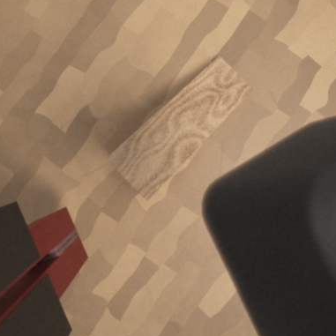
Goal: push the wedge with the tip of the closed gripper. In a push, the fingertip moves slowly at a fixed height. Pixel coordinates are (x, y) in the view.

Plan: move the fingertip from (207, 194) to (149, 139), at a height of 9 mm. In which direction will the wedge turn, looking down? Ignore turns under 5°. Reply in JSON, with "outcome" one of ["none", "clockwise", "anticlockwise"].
{"outcome": "clockwise"}
